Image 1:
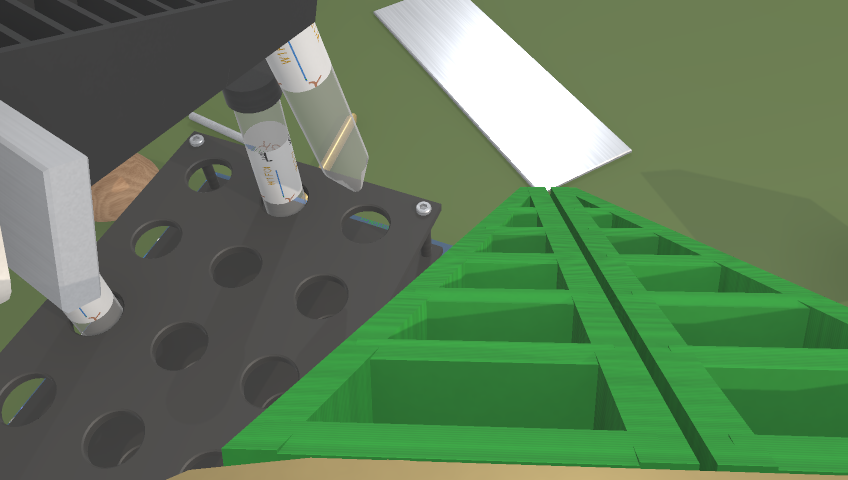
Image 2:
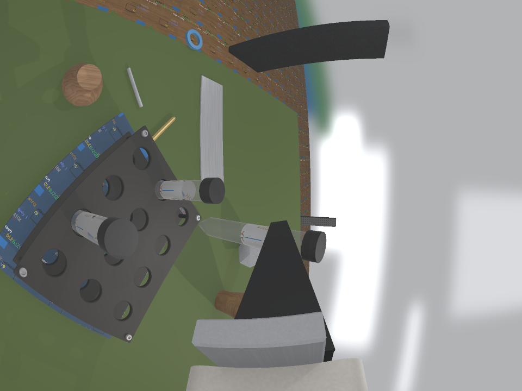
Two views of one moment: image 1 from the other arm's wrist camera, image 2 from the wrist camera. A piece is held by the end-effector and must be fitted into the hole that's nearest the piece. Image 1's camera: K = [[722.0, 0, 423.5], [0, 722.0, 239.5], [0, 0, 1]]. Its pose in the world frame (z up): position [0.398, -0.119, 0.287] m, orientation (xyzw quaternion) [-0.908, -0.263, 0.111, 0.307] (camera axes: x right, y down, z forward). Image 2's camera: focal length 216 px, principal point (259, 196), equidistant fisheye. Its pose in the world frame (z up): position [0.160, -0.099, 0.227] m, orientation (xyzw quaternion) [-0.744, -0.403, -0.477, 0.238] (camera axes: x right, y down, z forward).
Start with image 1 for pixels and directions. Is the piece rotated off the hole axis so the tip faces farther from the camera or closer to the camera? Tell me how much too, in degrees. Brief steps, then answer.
If it were straight, the piece would be seen about 43° from end-on
It's seen about 40° from end-on
Its back end leans 43 - 40 = 3° closer to the camera, so its tip points farther from the camera
So: Farther, 3 degrees
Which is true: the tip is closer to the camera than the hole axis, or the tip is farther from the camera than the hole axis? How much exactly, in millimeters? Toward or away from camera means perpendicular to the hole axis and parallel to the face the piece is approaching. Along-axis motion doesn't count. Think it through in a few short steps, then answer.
Image 1: tip at (356, 187), hole at (365, 223)
Image 2: tip at (200, 224), hole at (182, 216)
Let g be the gap along the axis, d the offset away from image 1's camera, and s the offset to the right in image 1
s ≈ -0.9 mm
In image 1 it looks 13.7 mm out along the axis: 0.64 g + 0.77 d = 13.7
In image 2 it looks 5.1 mm across the axis (down is positive): -1.0 d + 0.06 s = 5.1
Solving: g = 27.6 mm, d = -5.2 mm
So: Closer, 5.2 mm
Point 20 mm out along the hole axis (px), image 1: (359, 190)
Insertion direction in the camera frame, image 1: [0.04, 0.62, 0.79]
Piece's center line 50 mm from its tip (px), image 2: (239, 232)
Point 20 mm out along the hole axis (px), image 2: (195, 218)
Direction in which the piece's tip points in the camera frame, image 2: [-0.81, -0.05, 0.58]
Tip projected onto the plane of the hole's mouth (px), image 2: (180, 221)
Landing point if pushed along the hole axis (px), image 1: (364, 233)
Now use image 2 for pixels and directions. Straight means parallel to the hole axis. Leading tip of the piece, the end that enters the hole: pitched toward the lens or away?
Away
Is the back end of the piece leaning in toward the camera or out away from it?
toward
